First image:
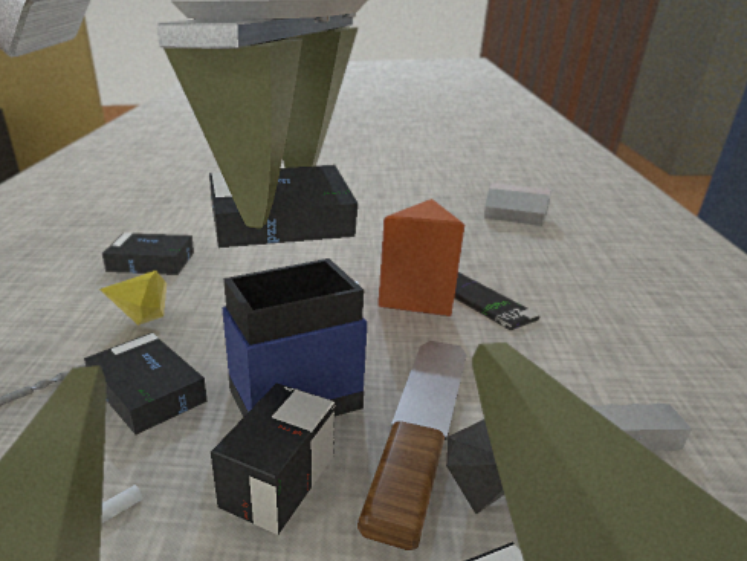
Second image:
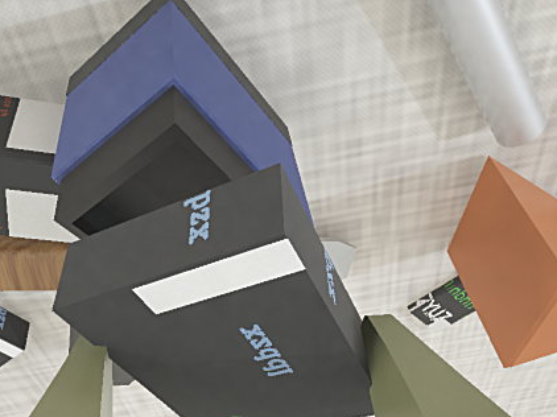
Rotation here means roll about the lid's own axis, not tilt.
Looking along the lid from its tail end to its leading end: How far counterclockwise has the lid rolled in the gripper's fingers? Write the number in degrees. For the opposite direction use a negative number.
29
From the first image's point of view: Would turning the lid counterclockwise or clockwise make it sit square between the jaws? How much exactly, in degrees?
clockwise, 29°
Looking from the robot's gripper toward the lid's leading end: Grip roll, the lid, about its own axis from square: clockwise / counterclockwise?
counterclockwise
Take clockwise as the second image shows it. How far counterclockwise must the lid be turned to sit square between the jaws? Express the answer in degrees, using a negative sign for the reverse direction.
-29
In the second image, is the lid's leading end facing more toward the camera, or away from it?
away
